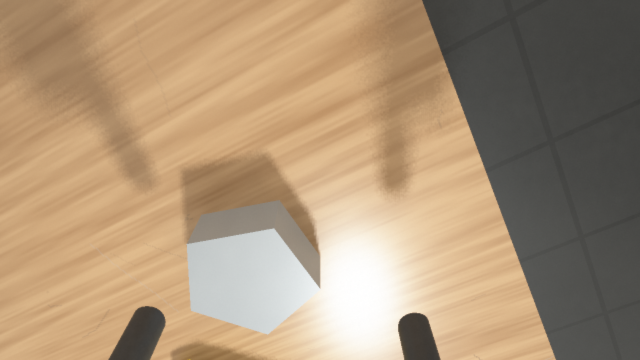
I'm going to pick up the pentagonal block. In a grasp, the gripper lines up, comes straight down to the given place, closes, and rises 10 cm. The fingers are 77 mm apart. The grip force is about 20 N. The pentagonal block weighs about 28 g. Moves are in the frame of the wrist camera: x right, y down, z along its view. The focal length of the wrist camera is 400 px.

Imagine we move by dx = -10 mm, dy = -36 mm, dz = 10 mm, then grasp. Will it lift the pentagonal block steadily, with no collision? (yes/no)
no

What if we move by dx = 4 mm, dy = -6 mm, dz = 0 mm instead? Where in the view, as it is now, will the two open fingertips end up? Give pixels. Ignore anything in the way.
[176, 300] and [408, 306]
